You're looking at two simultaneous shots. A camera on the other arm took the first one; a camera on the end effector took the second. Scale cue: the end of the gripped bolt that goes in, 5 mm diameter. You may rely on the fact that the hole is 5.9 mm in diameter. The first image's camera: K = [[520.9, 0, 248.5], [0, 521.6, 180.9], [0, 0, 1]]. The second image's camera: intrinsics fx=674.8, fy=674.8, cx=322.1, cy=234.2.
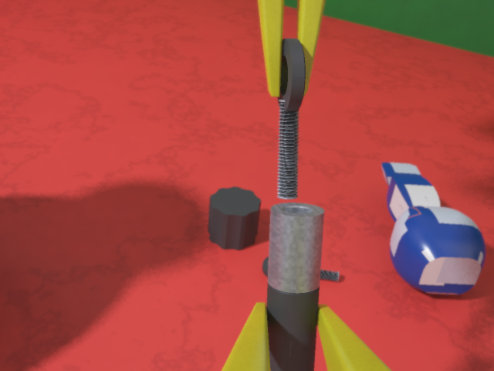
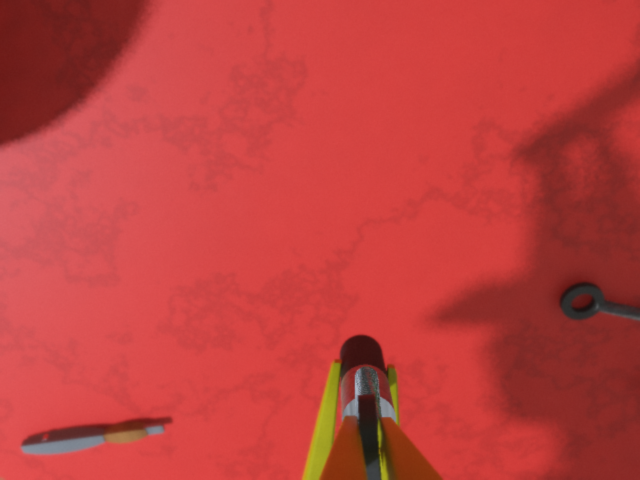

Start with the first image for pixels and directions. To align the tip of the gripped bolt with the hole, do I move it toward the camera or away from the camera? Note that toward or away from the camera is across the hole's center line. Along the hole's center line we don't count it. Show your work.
The first image: leading end at (287, 197), hole at (297, 209)
The second image: leading end at (366, 376), hole at (369, 420)
Let g be the gap along the axis, d the offset away from the first image's camera, and s the offset to the right in the first image
s ≈ -2.4 mm
In the first image it looks 2.7 mm out along the axis: 0.97 g + 0.26 d = 2.7
In the second image it looks -8.9 mm out along the axis: 0.45 g - 0.86 d + 0.26 s = -8.9
Solving: g = 0.2 mm, d = 9.7 mm
Final answer: toward
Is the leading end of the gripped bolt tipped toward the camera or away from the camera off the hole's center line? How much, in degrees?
away, 1°
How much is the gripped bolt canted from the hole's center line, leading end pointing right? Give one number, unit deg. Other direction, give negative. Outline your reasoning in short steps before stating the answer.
Leading end at (287, 197)
30 mm back along its center line: (290, 67)
If it were straight, that would be at (293, 67)
The difference has a component of 3.8 px left
At about 4.46 px/mm, that's 3.8 / 4.46 = 0.9 mm
Its tail end leans asin(0.9 / 30) = 2° that way, so its leading end points right
Final answer: 2
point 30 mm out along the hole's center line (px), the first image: (304, 68)
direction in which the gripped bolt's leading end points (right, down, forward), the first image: [0.00, 0.98, 0.22]
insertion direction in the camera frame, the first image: [-0.03, 0.98, 0.21]
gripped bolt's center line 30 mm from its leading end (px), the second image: (370, 448)
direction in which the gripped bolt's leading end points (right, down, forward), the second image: [0.04, -0.20, 0.98]
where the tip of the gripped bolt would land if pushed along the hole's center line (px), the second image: (366, 376)
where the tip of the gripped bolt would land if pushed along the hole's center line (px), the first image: (287, 198)
